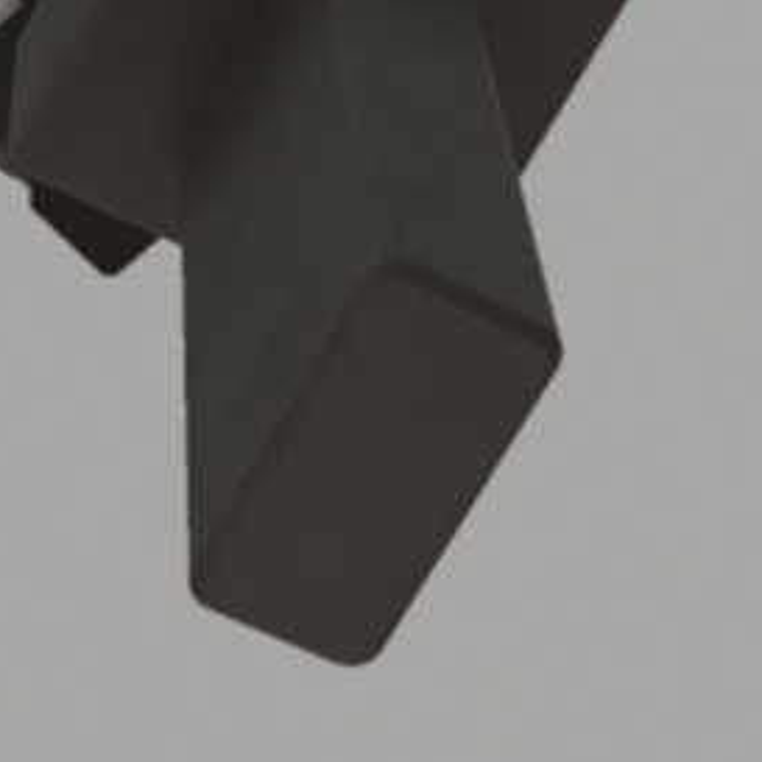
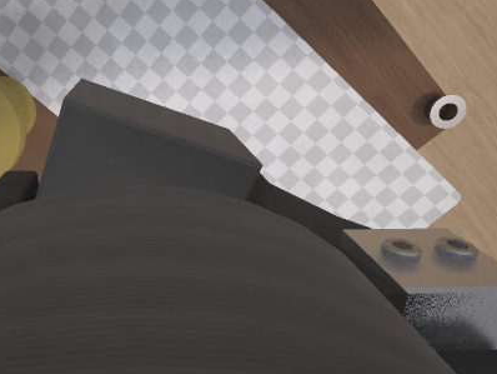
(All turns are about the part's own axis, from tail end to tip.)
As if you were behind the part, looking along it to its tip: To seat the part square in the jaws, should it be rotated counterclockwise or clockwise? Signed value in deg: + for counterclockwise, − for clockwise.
+19
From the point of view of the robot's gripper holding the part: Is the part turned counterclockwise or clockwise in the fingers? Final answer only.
clockwise
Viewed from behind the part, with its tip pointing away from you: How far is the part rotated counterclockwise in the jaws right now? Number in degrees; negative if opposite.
-19
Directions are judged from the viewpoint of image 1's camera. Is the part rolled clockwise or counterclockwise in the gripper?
counterclockwise
